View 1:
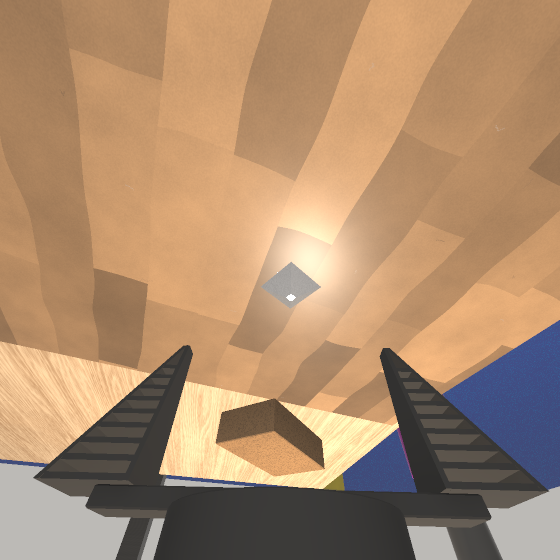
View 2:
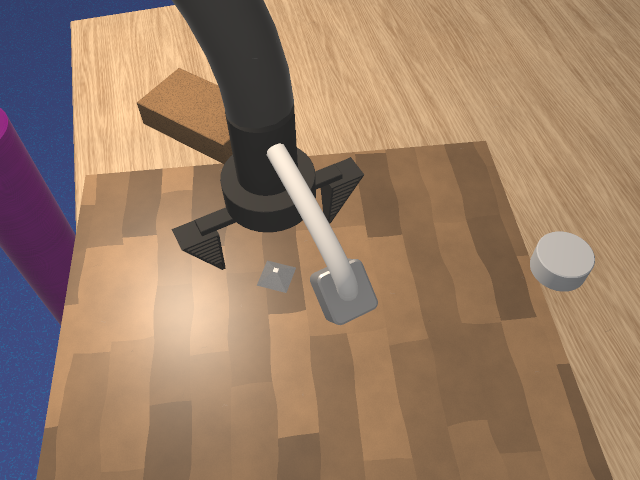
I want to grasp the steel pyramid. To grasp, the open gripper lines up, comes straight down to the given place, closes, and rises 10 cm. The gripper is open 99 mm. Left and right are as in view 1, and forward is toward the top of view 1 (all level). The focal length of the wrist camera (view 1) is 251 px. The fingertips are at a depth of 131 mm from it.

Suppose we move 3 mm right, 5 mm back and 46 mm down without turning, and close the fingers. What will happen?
It slips out of the fingers as they lift.

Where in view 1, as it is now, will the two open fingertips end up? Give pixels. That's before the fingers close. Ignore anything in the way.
[217, 297] and [364, 298]

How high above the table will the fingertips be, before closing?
8 mm

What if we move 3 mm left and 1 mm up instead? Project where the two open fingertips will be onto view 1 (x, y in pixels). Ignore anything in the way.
[186, 350] and [376, 353]

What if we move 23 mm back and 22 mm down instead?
[209, 343] and [362, 345]

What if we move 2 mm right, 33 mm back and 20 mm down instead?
[213, 355] and [363, 357]

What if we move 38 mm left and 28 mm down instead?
[144, 310] and [304, 311]
